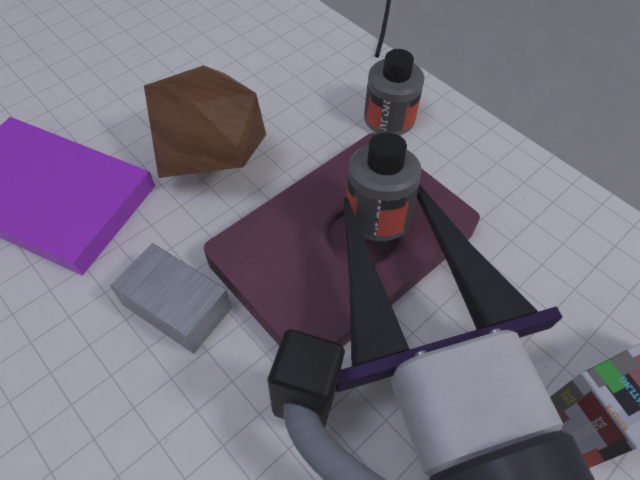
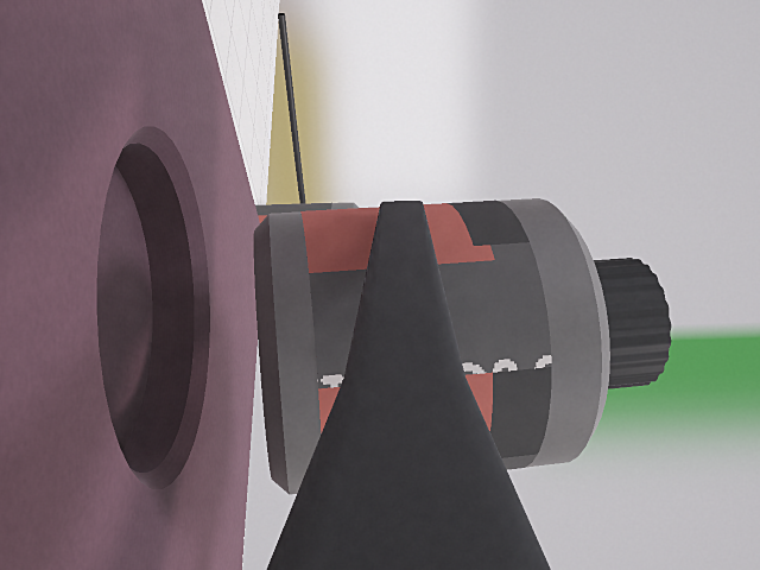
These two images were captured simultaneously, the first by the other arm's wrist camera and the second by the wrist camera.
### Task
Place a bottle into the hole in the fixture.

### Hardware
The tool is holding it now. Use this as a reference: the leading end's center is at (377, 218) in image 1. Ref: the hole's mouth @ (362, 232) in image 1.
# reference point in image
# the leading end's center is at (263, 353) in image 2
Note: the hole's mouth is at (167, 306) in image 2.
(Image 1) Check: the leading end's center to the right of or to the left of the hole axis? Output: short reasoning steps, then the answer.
Leading end at (377, 218), hole at (362, 232)
Gap along the axis ≈ 11.1 mm
Pushed straight in, it lands at (375, 230)
Its miss has a component of 12.4 px to the right
Scale that way ≈ 1.77 px/mm
Offset = 12.4 / 1.77 = 7.0 mm
Answer: Right
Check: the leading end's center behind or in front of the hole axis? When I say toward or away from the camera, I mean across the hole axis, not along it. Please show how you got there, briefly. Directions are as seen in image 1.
Image 1: leading end at (377, 218), hole at (362, 232)
Image 2: leading end at (263, 353), hole at (167, 306)
Let g be the gap along the axis, d the offset away from image 1's camera, and s the offset to the right in image 1
s ≈ 7.0 mm
In image 1 it looks 8.7 mm out along the axis: 0.56 g + 0.83 d - 0.02 s = 8.7
In image 2 it looks 11.8 mm out along the axis: 0.96 g + 0.28 d + 0.04 s = 11.8
Solving: g = 11.1 mm, d = 3.2 mm
Answer: Behind
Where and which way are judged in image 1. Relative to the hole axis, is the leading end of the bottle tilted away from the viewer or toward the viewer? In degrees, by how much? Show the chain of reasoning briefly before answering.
If it were straight, the bottle would be seen about 36° from end-on
It's seen about 44° from end-on
Its tail end leans 44 - 36 = 8° away from the viewer, so its leading end points toward the viewer
Answer: Toward, 8°
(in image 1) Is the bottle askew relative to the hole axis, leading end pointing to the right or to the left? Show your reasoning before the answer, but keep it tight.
Leading end at (377, 218)
50 mm back along its center line: (387, 147)
If it were straight, that would be at (389, 157)
The difference has a component of 2.9 px to the left
At about 2.12 px/mm, that's 2.9 / 2.12 = 1.4 mm
Its tail end leans asin(1.4 / 50) = 2° that way, so its leading end points to the right
Answer: Right
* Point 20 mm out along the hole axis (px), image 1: (365, 211)
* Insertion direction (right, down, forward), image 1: [-0.01, 0.54, 0.84]
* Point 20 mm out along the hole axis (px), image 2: (328, 301)
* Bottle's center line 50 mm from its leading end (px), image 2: (622, 322)
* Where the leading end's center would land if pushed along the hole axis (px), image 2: (178, 355)
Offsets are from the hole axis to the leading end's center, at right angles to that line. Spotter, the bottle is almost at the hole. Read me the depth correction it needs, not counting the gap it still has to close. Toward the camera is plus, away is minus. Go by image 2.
+4.2 mm
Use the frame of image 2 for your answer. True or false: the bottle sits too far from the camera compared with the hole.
True
